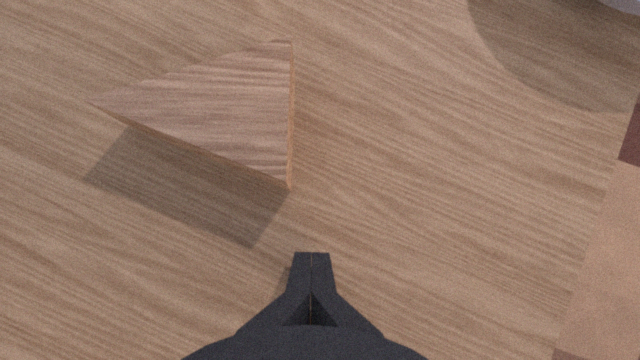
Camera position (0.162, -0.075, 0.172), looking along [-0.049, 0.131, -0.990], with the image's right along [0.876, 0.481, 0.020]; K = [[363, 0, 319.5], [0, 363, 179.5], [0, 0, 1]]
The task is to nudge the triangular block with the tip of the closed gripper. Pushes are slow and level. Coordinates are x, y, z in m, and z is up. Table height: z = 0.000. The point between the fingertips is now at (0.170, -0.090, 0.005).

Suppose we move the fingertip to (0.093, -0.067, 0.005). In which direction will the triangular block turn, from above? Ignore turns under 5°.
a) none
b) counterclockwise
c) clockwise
c

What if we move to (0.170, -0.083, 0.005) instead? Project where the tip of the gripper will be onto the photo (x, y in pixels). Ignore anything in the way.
(319, 256)

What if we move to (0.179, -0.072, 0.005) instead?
(347, 244)

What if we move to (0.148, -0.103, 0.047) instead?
(232, 284)
